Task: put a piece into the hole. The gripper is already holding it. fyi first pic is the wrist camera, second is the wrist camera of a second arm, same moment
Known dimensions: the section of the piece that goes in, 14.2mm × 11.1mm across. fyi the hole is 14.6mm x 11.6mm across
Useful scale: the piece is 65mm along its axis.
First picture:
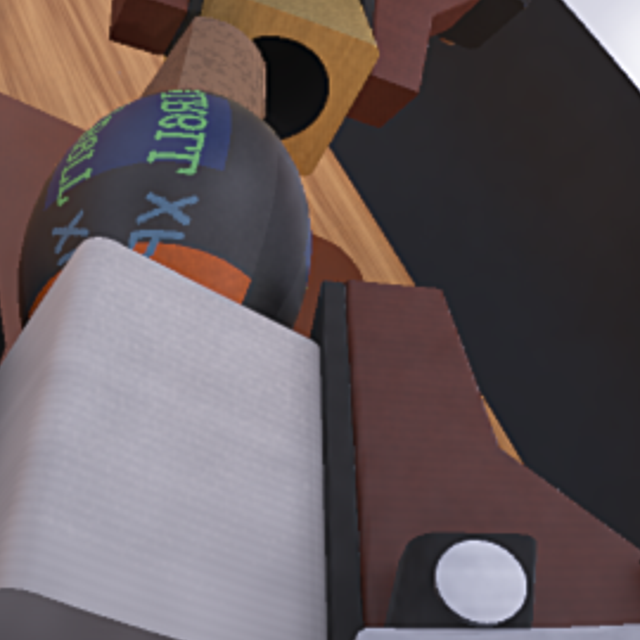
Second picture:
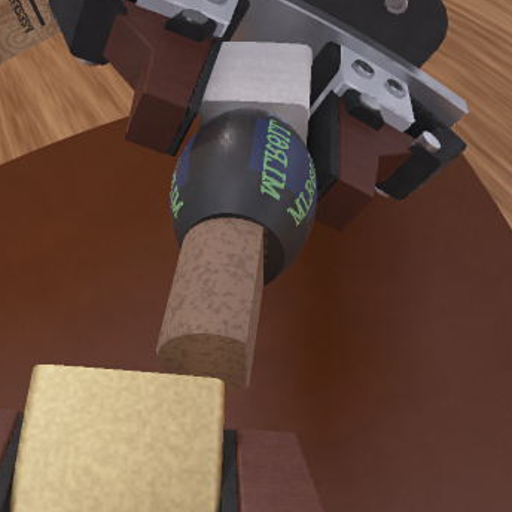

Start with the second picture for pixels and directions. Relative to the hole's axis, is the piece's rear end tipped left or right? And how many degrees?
Right, 6°

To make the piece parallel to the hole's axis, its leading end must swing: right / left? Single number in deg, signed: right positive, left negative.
6

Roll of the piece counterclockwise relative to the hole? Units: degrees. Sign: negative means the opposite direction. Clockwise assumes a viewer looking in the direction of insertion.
-11

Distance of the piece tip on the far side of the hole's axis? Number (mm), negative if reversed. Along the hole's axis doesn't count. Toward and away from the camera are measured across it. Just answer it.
-2.4

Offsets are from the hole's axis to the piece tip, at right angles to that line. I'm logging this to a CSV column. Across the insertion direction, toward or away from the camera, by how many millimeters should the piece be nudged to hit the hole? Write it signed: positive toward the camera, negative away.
-2.4

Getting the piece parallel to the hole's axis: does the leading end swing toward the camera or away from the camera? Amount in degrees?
0°

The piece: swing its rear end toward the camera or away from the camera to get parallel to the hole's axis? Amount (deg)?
0°

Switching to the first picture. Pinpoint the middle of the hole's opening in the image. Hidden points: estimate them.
[267, 90]

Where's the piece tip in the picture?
[199, 74]

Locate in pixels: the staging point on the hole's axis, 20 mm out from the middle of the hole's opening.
[283, 198]

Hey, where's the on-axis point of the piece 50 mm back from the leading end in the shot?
[128, 471]

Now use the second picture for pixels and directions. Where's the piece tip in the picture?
[213, 364]

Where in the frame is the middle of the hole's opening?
[130, 410]

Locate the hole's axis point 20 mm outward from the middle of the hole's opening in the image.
[147, 274]

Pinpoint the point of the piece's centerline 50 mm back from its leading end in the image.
[258, 122]

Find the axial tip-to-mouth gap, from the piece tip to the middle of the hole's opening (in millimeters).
5.7 mm

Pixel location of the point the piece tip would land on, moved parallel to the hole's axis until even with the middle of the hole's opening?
[211, 408]

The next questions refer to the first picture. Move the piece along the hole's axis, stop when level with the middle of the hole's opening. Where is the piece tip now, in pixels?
[199, 48]

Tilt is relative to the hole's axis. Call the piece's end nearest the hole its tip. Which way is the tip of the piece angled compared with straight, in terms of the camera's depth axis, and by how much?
Away from the camera, 2°

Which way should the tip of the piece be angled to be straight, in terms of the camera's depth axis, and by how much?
Toward the camera, 2°
